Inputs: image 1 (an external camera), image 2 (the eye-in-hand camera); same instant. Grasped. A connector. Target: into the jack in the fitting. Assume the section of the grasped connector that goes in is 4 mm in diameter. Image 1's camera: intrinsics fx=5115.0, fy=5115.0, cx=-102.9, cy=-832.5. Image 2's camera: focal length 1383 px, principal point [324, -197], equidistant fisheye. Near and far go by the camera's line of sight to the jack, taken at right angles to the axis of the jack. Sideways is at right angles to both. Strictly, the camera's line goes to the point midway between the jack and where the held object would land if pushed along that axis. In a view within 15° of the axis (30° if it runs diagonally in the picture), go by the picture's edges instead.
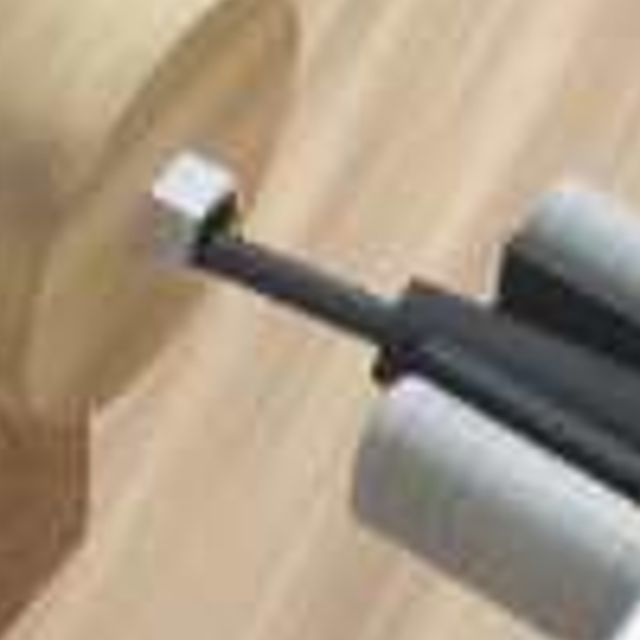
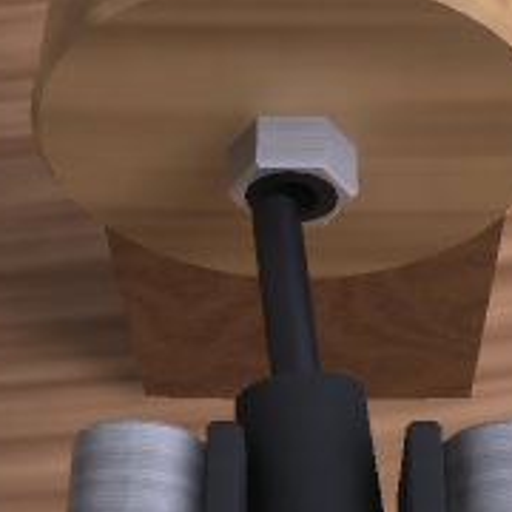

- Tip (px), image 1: [206, 246]
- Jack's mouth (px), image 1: [212, 232]
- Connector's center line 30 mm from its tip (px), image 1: [525, 386]
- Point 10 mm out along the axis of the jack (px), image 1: [309, 286]
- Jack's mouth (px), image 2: [291, 197]
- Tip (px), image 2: [274, 202]
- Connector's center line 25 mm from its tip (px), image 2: [310, 484]
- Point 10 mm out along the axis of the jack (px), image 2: [289, 302]
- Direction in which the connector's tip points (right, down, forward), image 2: [-0.12, -0.64, 0.76]
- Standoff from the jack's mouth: 0.3 mm
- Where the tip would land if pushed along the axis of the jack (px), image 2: [274, 199]
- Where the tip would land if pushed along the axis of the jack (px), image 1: [203, 244]
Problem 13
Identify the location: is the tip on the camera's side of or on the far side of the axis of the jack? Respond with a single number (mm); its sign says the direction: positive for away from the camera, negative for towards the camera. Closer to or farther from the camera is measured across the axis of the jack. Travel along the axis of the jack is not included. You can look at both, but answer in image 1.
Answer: -0.5
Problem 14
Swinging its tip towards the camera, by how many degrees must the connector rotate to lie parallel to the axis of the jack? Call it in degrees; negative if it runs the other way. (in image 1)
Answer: -5
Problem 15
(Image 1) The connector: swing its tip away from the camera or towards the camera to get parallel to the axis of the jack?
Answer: Away
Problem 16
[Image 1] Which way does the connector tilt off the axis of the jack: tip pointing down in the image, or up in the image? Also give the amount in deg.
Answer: Down, 5°
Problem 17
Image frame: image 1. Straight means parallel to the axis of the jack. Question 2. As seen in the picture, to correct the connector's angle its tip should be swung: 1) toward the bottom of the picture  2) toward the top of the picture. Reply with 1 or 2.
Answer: 2
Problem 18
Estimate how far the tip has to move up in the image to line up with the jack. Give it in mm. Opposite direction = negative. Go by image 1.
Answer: +1.3
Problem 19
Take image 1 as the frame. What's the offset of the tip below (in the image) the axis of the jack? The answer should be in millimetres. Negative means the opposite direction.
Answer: +1.3
